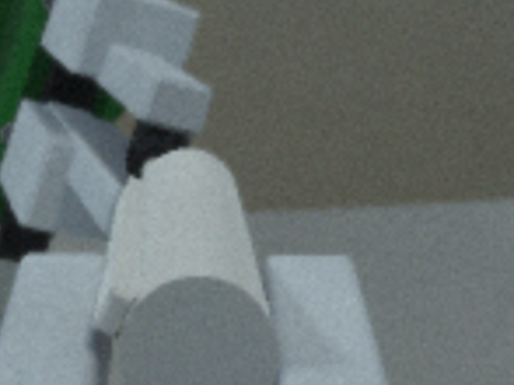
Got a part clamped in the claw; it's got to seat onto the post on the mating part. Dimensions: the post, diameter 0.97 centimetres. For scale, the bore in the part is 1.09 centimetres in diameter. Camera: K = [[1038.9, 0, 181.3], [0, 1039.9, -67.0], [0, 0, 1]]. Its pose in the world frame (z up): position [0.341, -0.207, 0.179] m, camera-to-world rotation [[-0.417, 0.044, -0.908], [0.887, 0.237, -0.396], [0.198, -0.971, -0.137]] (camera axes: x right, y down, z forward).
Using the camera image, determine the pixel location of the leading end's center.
[187, 198]
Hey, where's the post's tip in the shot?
[155, 180]
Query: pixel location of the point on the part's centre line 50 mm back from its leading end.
[196, 339]
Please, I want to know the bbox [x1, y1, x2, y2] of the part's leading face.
[137, 148, 237, 247]
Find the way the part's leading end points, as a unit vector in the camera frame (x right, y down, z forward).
[-0.01, 0.00, 1.00]
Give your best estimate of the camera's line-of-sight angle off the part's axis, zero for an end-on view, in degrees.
14°
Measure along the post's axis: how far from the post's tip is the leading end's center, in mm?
Unclear from nearly end-on: about 17 to 35 mm. A look from the side would settle it.
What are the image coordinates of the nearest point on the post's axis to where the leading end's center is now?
[148, 219]
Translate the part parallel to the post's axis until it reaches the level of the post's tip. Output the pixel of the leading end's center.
[187, 162]
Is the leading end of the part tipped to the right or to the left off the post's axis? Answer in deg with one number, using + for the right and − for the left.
-1
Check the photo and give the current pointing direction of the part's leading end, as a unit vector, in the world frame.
[-0.90, -0.40, -0.14]
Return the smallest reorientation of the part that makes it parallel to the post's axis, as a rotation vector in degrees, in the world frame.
[1, -1, -1]
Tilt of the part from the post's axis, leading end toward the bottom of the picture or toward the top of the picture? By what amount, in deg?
up, 2°
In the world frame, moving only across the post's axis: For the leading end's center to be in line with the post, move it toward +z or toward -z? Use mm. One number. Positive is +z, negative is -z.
-3.8
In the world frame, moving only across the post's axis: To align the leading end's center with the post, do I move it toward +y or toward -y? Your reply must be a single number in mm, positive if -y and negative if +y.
3.9
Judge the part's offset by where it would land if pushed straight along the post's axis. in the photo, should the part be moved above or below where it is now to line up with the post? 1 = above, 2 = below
2
